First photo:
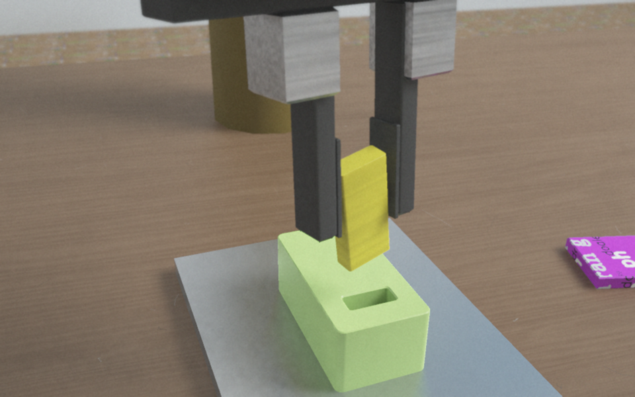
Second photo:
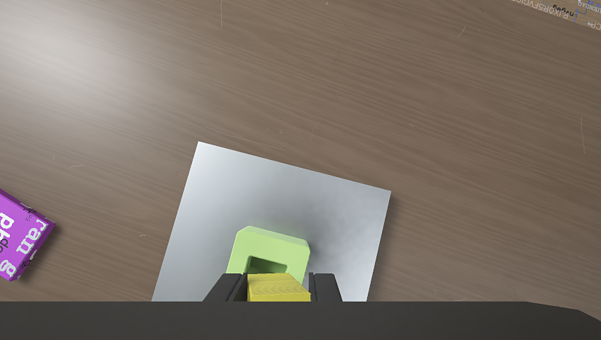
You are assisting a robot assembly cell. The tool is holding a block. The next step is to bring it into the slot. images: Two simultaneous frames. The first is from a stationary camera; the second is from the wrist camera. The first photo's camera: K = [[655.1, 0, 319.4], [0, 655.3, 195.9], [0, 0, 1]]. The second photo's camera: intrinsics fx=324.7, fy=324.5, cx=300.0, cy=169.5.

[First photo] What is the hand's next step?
Swing the block's back end 5° right and 9° farther from the camera, pivoting on its tip. Twist it 14° clockwise, as seen from its back end. Shift the block 2.7 mm right. Then slide it straight in.
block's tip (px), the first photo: [363, 255]
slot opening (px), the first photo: [369, 297]
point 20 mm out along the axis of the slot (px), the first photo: [372, 248]
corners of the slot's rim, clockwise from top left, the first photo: [340, 296], [387, 286], [397, 298], [350, 310]
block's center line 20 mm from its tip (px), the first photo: [360, 207]
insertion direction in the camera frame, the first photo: [-0.01, 0.89, 0.46]
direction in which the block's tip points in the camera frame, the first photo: [0.09, 0.80, 0.59]
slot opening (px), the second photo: [266, 269]
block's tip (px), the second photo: [268, 283]
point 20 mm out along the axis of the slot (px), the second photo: [262, 280]
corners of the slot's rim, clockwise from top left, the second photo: [249, 255], [288, 265], [283, 283], [244, 273]
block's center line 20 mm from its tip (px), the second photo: [274, 294]
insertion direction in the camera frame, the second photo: [-0.03, 0.10, 0.99]
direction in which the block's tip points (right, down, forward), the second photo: [-0.20, 0.16, 0.97]
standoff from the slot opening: 17.4 mm
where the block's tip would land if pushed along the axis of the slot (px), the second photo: [271, 273]
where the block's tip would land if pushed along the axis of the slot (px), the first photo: [361, 297]
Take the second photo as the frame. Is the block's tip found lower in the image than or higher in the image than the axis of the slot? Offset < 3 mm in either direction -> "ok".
ok
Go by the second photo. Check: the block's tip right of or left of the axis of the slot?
right
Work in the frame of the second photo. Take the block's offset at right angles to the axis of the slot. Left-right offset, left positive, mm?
-2.1 mm
